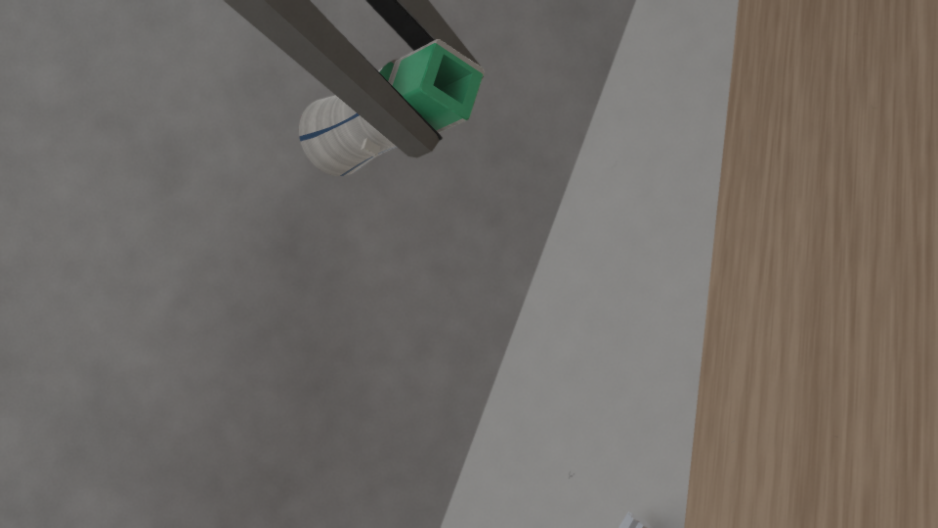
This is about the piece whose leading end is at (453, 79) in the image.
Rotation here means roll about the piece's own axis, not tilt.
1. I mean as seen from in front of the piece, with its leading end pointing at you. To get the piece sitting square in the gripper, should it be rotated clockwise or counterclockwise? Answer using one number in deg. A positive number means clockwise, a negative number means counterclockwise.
15.3

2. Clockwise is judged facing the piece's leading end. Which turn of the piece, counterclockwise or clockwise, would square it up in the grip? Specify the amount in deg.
15.3° clockwise

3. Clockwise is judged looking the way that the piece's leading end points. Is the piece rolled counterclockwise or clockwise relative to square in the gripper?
Clockwise
